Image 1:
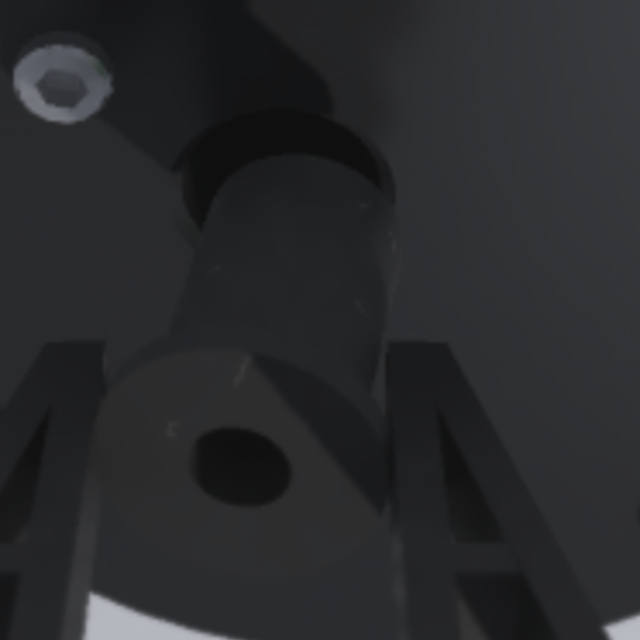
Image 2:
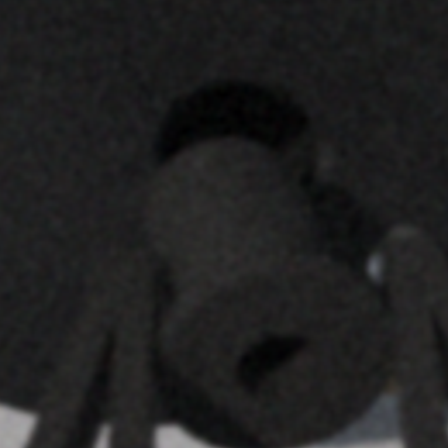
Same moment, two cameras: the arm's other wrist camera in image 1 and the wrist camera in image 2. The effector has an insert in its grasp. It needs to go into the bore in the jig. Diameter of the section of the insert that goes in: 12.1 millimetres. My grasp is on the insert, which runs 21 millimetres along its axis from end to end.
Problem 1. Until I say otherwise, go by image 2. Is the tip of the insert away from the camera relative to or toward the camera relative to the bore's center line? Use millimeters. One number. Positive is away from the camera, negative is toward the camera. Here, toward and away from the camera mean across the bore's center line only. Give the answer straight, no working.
+1.4

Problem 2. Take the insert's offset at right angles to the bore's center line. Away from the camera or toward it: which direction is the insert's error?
Away from the camera.

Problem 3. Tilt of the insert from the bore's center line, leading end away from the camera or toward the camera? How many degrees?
Toward, 6 deg

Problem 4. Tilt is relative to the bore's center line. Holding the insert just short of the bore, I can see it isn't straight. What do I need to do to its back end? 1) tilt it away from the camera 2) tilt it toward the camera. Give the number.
2

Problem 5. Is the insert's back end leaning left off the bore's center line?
No

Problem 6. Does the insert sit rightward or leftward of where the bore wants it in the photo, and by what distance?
Leftward, 1.4 mm

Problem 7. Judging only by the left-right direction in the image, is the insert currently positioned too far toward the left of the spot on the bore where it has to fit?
Yes
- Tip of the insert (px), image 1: (305, 237)
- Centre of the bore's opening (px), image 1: (281, 197)
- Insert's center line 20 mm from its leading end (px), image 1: (243, 453)
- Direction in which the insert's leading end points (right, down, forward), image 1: [0.17, -0.64, 0.75]
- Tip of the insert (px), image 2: (222, 203)
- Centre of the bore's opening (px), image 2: (240, 159)
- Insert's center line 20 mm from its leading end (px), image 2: (275, 356)
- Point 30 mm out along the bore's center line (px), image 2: (244, 356)
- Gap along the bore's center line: 5.2 mm
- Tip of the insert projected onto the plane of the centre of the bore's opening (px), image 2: (223, 174)
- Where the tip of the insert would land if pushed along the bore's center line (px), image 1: (304, 181)
